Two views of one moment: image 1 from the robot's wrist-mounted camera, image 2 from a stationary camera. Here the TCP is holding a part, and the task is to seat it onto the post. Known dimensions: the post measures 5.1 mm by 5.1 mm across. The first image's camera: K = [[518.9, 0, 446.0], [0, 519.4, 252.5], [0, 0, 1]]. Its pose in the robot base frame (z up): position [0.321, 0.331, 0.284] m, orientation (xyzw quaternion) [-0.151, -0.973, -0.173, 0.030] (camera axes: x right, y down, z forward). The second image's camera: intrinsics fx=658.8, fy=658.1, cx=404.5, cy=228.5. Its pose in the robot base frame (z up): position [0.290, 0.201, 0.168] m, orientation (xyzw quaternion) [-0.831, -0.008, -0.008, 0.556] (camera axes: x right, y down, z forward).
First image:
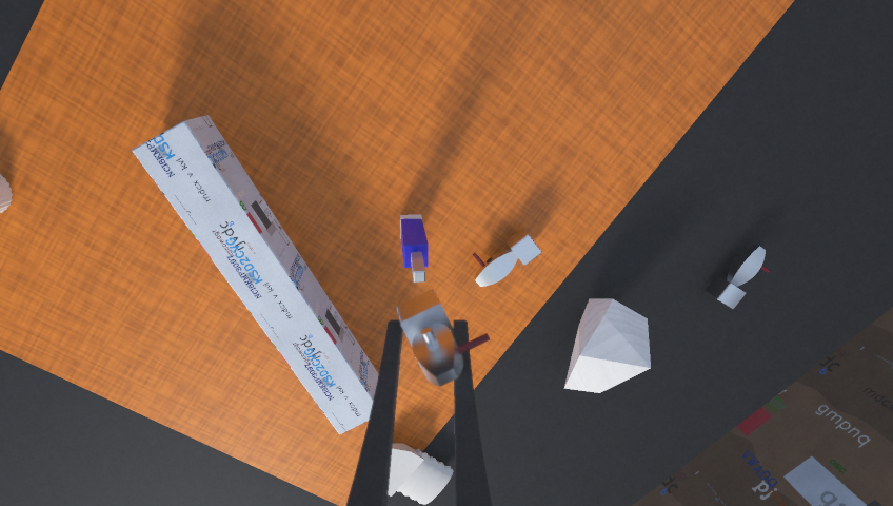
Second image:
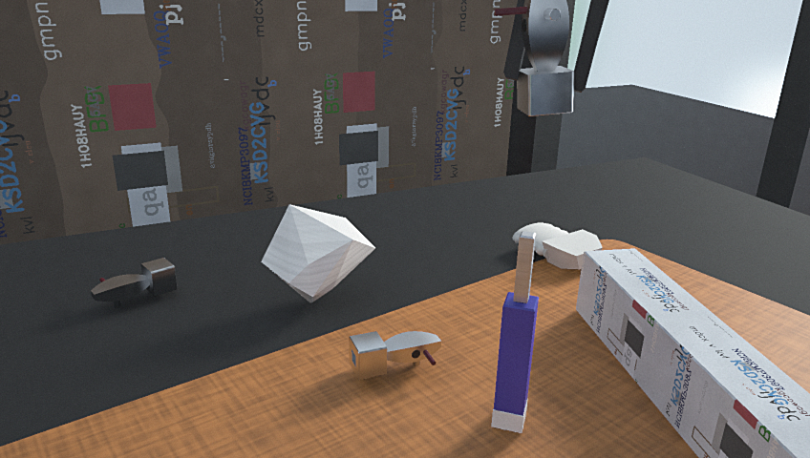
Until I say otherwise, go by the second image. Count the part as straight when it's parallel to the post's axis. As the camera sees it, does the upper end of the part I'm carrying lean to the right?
No

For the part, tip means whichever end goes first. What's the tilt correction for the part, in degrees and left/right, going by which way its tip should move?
5.4° left

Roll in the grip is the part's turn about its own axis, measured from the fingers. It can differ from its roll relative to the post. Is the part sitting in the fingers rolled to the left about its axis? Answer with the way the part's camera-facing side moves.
no

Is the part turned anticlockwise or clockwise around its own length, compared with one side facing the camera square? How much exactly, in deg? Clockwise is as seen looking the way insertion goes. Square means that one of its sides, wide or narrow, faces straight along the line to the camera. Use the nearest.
anticlockwise, 17.2°

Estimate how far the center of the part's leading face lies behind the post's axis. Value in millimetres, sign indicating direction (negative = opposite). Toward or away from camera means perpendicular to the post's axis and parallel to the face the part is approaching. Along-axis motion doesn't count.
-4.4

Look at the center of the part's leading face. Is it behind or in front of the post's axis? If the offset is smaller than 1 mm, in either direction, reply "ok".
in front

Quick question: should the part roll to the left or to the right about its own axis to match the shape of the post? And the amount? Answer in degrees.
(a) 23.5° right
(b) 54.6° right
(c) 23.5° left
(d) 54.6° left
c

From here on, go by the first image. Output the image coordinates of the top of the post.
[419, 277]

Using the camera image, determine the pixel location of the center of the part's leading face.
[422, 314]

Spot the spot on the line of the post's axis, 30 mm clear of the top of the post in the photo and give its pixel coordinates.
[424, 307]

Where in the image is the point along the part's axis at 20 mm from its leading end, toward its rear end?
[433, 342]

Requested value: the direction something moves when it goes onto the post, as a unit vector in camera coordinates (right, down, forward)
[-0.11, -0.33, 0.94]

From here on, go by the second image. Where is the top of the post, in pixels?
[527, 233]

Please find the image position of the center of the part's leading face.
[544, 110]

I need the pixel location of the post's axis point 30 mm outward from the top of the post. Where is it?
[536, 150]

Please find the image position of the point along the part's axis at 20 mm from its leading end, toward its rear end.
[544, 45]

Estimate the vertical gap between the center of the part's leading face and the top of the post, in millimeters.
44.2 mm

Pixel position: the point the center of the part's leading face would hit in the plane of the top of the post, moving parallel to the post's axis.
[531, 239]

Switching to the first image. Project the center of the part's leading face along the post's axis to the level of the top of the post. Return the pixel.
[415, 267]

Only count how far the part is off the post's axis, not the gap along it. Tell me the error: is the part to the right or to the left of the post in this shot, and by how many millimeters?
To the left, 1.1 millimeters
